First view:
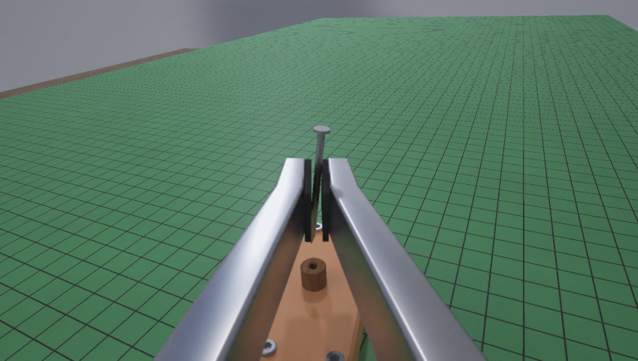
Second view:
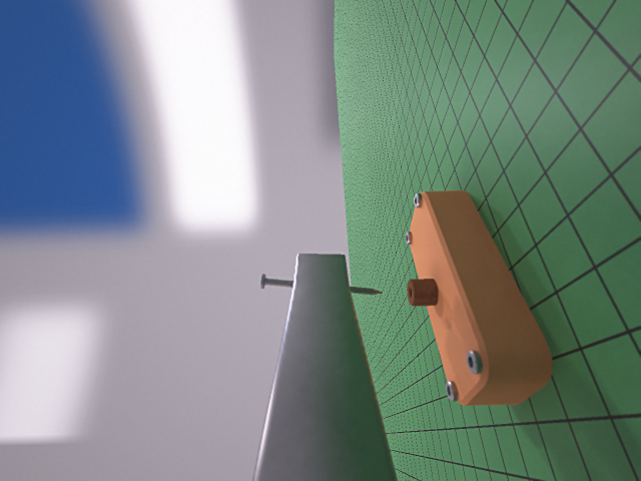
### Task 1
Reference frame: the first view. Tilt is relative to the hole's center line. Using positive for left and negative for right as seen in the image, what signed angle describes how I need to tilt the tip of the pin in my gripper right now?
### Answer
-8°
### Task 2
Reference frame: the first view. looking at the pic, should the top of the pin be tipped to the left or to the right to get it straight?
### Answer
left
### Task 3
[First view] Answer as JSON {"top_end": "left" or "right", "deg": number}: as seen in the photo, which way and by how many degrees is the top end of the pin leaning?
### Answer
{"top_end": "right", "deg": 8}
